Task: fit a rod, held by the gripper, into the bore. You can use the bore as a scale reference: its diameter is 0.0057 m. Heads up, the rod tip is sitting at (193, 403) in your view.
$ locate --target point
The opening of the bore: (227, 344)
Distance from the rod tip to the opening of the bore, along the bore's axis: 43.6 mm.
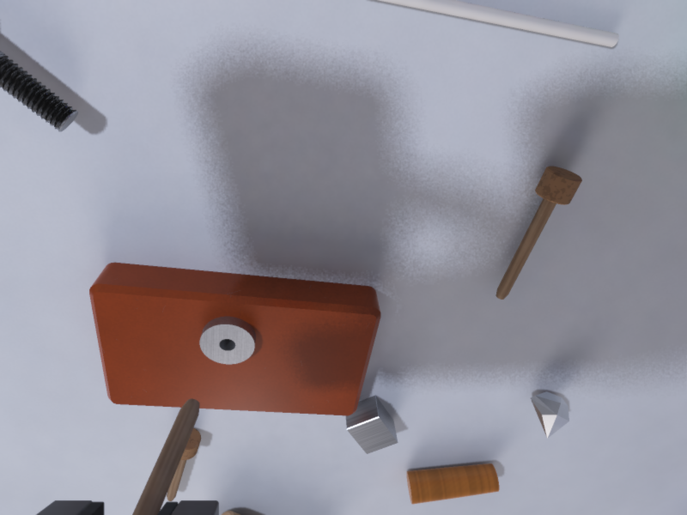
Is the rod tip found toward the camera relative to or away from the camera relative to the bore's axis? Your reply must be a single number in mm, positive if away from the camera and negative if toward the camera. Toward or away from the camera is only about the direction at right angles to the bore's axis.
-21.2
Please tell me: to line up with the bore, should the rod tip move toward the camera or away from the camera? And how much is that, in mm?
away, 21.2 mm
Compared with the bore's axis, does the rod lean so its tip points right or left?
right
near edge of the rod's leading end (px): (194, 399)
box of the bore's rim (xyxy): [219, 339, 235, 350]
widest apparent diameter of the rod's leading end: 13 px
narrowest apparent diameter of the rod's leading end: 8 px
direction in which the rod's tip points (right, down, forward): [0.06, -0.53, 0.85]
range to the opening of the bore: 16.4 cm
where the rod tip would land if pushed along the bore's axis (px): (223, 295)
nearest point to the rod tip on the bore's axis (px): (201, 457)
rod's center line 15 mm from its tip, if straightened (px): (177, 459)
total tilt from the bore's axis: 7.0 degrees
